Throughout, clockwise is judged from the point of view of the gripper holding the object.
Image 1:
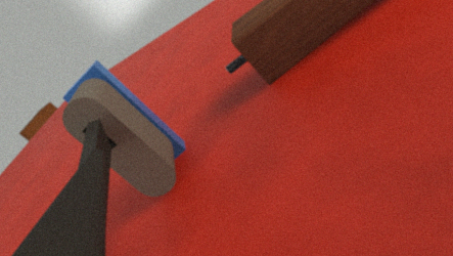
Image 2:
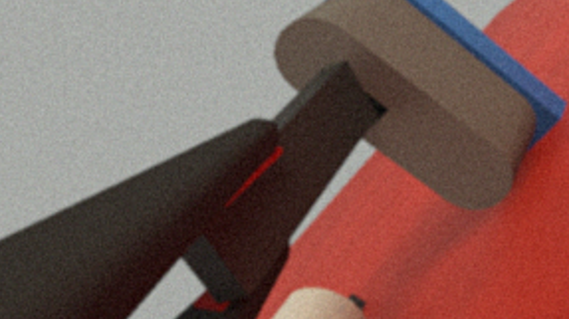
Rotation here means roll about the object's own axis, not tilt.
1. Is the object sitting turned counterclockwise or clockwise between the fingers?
Counterclockwise
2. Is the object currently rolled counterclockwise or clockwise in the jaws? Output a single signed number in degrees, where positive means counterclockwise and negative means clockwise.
26
